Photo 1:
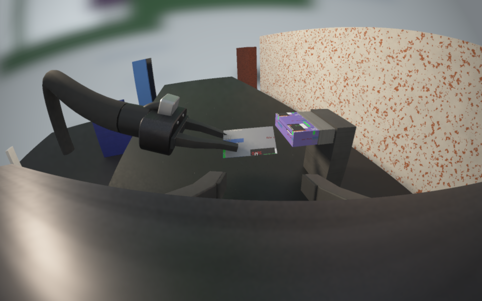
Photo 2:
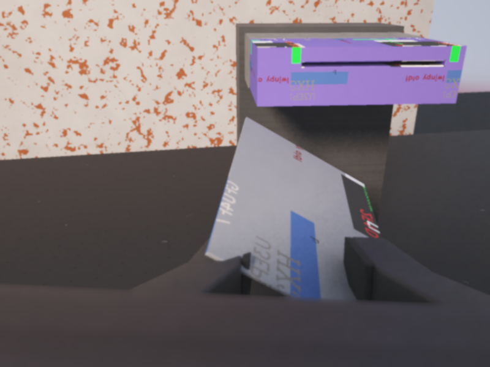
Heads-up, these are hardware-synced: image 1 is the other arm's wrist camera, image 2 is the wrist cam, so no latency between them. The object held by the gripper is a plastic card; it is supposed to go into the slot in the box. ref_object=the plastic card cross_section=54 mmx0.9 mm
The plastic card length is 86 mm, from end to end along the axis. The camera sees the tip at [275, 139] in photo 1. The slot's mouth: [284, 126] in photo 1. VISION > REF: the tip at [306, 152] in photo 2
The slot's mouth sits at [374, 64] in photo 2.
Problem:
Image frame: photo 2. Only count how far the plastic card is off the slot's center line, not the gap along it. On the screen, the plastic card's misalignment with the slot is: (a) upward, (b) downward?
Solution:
(b) downward

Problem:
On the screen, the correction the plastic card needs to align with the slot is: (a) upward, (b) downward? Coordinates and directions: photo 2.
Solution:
(a) upward

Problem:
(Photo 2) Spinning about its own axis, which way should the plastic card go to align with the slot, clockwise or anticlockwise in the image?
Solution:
It should go anticlockwise.

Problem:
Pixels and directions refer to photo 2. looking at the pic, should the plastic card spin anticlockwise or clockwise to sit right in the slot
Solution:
anticlockwise

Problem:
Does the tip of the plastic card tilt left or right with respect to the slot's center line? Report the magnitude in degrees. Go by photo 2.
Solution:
9 degrees right

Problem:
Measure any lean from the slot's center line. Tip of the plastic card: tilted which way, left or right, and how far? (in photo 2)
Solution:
9° to the right

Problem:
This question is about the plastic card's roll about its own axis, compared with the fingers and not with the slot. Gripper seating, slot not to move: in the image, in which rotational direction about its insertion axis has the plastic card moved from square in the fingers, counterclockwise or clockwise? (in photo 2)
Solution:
Clockwise

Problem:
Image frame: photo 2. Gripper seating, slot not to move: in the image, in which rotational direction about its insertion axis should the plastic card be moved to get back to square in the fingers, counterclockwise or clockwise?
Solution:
Counterclockwise

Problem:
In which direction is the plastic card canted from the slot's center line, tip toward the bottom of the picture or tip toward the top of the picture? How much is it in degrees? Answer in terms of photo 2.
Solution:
4 degrees up

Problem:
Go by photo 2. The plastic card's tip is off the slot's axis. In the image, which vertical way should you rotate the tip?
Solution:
Down
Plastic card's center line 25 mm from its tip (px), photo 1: [259, 140]
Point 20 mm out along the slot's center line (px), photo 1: [271, 127]
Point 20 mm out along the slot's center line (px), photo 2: [394, 72]
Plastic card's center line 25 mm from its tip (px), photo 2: [308, 180]
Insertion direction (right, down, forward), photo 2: [-0.06, -0.40, 0.92]
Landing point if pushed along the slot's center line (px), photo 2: [303, 147]
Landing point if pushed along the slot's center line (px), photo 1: [278, 139]
